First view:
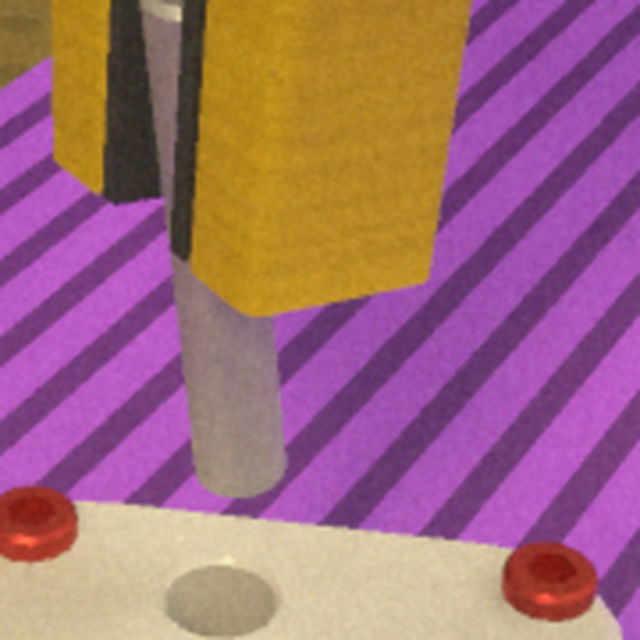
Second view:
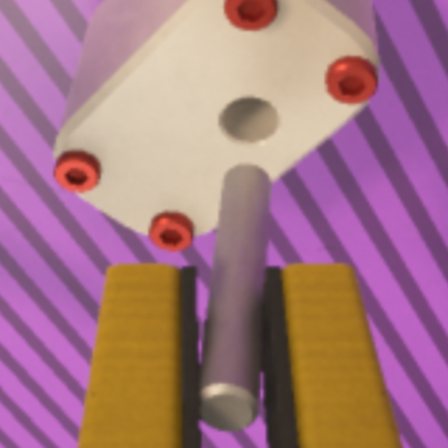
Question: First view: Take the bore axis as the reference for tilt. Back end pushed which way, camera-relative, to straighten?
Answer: Away from the camera.
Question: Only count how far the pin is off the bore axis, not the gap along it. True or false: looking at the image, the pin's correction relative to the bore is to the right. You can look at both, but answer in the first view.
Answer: False
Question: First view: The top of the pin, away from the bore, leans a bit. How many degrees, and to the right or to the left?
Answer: 6° to the left
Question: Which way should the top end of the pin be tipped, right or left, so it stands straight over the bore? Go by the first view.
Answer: It should be tipped right.
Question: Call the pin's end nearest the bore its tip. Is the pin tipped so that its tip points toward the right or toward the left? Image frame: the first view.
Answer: Its tip points toward the right.
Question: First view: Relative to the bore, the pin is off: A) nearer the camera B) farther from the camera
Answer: B
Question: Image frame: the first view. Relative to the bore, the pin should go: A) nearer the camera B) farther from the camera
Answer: A
